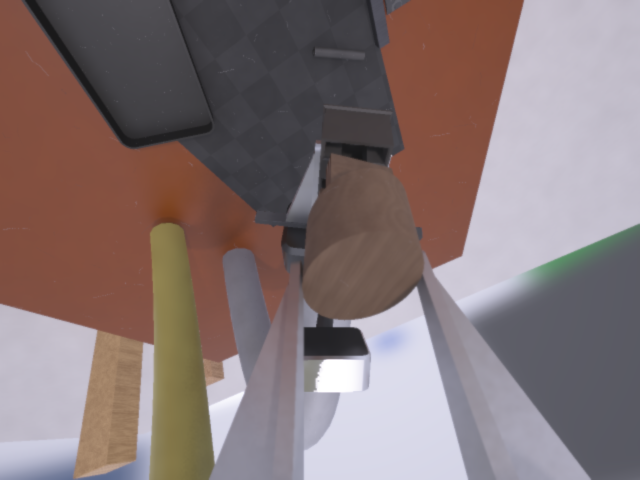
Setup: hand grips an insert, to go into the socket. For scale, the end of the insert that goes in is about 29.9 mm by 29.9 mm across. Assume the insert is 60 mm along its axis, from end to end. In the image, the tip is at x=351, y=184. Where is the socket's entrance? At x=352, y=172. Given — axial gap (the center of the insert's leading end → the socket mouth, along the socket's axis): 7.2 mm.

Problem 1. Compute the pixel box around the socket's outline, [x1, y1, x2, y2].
[321, 142, 387, 197]
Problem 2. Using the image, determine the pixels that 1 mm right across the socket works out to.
1.9
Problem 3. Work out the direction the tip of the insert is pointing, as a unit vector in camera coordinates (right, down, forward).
[0.02, -0.76, 0.65]
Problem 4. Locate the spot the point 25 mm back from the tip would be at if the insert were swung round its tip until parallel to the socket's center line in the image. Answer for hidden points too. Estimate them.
x=350, y=219
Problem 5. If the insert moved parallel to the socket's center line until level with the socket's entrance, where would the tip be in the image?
x=351, y=175
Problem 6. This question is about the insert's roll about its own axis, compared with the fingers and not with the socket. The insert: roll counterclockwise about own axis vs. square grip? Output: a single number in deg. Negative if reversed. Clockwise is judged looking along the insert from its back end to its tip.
-20
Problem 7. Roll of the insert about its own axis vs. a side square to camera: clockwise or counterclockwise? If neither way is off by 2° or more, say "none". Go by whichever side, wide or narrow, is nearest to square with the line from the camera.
Clockwise
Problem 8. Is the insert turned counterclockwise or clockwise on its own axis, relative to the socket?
Clockwise
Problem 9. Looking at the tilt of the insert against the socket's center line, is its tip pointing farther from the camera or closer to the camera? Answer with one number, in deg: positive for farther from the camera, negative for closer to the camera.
+1
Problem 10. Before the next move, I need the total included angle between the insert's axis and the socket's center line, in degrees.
4
